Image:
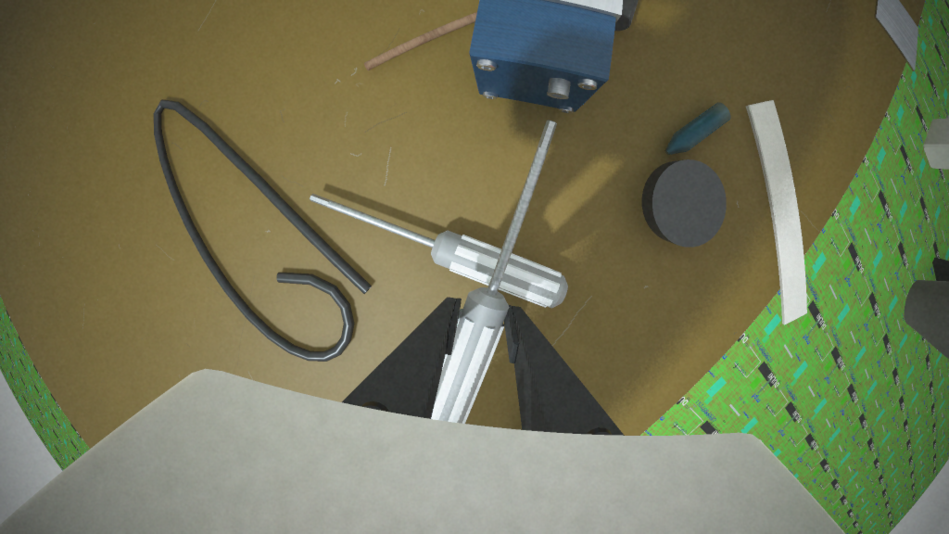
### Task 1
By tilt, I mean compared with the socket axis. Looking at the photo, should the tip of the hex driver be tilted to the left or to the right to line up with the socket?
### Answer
To the left.
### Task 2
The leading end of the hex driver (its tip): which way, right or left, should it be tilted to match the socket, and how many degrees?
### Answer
Left, 9°
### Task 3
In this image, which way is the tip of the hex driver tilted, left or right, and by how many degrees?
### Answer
Right, 9 degrees
